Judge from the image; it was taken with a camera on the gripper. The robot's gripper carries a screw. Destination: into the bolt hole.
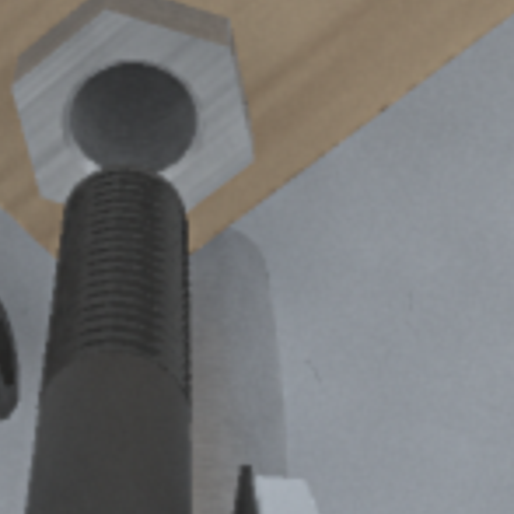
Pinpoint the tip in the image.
(125, 218)
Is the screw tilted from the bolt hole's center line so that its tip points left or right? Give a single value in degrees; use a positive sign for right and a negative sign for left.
-1
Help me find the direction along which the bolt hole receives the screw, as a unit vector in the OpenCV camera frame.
[0.06, -0.42, 0.91]
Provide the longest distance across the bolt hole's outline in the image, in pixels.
128
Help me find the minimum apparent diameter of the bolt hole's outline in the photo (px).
113
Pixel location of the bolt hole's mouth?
(133, 124)
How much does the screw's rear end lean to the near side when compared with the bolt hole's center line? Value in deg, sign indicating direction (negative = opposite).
4
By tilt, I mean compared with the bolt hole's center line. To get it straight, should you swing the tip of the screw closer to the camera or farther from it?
closer
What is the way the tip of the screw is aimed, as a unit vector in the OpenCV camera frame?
[0.04, -0.35, 0.94]
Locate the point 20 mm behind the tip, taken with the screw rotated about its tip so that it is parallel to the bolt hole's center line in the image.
(115, 338)
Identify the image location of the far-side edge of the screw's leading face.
(121, 272)
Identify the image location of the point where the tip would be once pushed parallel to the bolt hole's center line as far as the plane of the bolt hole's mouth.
(133, 124)
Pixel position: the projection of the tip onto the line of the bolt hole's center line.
(125, 218)
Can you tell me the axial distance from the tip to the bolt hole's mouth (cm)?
1.95
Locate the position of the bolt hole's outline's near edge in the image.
(138, 66)
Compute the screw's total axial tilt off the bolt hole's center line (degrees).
5
